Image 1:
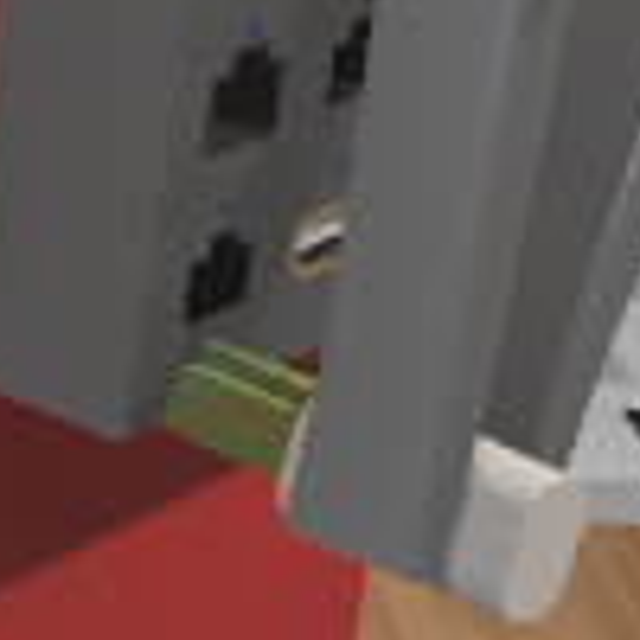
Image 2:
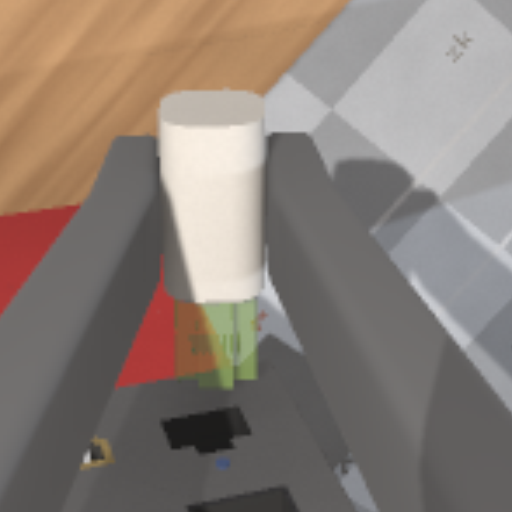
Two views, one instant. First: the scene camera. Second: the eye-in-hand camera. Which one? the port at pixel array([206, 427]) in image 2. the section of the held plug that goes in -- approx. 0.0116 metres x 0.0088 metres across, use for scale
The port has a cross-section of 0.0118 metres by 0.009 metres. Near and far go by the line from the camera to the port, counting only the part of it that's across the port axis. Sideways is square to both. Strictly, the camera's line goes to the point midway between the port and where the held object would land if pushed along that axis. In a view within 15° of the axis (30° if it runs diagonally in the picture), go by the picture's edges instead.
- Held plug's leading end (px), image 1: (199, 394)
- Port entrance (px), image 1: (218, 283)
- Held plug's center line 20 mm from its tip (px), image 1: (360, 466)
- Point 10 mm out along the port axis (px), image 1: (298, 313)
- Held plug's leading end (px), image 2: (215, 368)
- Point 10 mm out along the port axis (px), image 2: (204, 369)
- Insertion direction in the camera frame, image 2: [0.01, 0.89, 0.46]
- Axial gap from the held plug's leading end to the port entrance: 2.4 mm
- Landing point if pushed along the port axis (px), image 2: (216, 381)
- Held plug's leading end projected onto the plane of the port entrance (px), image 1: (181, 386)
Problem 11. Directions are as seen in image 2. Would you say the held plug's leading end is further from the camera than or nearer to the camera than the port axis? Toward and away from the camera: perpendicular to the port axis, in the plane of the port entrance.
Further
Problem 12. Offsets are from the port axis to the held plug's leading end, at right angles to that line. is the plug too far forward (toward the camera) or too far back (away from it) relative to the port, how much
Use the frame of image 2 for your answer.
too far back, 11.0 mm
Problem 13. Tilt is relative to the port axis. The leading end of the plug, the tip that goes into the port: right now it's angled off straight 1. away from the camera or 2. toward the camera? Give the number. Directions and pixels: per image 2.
2
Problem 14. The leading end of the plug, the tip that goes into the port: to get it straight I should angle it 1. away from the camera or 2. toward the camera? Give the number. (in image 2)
1
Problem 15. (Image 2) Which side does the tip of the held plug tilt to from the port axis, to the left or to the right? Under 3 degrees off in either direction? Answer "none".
none
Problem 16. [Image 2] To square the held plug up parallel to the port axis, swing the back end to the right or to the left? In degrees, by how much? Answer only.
0 degrees
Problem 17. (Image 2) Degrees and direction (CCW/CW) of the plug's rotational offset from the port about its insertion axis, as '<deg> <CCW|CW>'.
15 CW
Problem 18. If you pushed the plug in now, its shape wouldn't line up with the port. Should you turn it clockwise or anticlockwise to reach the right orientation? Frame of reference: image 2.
Turn it anticlockwise.
